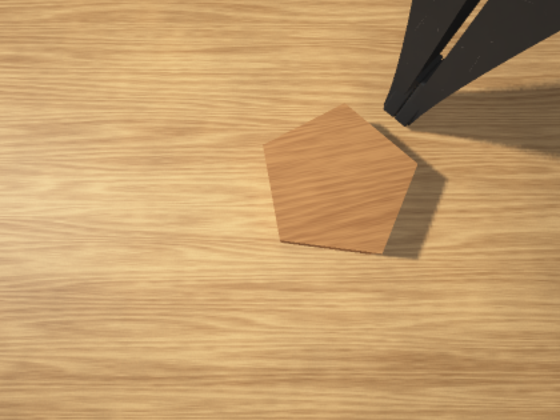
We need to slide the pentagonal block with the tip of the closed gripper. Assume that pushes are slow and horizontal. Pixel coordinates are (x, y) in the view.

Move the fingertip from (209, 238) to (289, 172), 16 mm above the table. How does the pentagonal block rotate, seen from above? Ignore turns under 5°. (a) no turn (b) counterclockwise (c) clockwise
c
